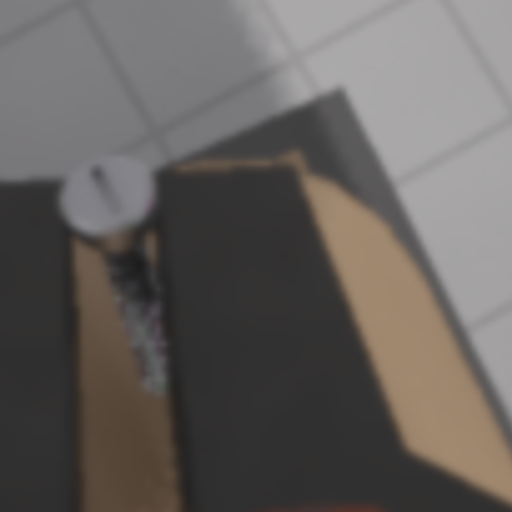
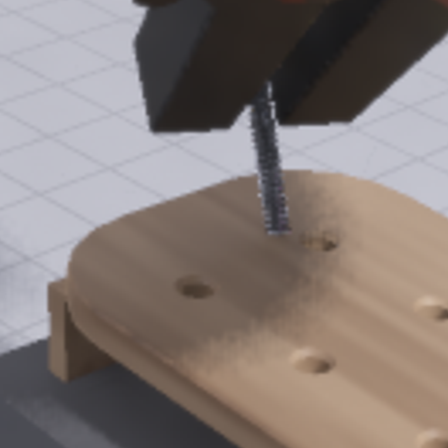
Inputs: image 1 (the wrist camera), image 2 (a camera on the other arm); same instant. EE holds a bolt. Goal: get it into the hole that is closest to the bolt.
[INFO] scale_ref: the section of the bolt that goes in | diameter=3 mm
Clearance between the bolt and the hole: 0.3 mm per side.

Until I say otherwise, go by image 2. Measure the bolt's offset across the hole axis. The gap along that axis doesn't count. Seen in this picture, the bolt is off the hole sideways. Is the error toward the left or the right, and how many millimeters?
Toward the left, 4.7 mm

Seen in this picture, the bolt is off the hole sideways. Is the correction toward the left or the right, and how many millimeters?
Toward the right, 4.7 mm

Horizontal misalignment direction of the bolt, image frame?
left

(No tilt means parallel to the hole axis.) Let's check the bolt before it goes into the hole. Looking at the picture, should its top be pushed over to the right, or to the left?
Right

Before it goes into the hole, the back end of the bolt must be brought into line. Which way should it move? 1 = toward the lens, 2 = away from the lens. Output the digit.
1

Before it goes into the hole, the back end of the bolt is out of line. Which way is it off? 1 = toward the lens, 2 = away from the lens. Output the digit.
2

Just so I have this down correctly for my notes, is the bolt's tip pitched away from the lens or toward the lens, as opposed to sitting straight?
Toward
